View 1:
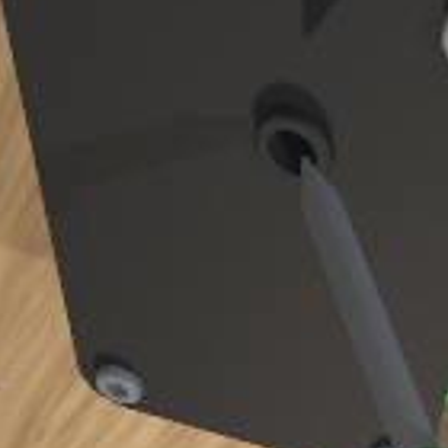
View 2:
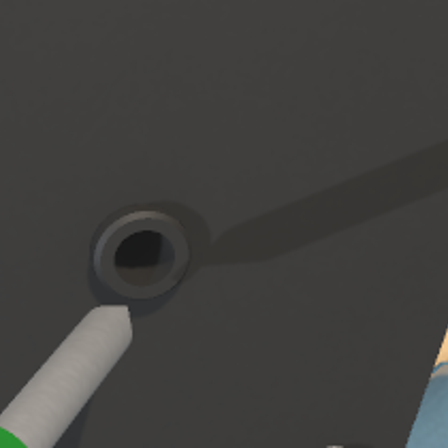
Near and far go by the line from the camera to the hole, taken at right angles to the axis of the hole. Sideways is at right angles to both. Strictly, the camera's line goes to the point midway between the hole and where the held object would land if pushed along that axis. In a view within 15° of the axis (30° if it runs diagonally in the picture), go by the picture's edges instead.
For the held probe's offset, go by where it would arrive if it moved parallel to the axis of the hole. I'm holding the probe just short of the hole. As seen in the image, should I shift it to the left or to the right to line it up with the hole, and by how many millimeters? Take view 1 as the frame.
To the left, 1.2 mm
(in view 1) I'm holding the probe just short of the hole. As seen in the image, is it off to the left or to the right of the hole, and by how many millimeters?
To the right, 1.2 mm
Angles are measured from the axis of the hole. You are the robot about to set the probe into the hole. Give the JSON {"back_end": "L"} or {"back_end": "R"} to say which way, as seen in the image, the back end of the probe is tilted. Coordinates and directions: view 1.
{"back_end": "R"}
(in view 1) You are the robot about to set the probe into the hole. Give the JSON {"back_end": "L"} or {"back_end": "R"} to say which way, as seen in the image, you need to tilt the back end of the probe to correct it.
{"back_end": "L"}
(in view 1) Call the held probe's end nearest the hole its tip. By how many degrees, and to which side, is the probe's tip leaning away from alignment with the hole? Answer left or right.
30.5 degrees, left
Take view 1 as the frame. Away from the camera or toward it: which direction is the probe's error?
Toward the camera.
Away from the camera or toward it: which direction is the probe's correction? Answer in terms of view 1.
Away from the camera.
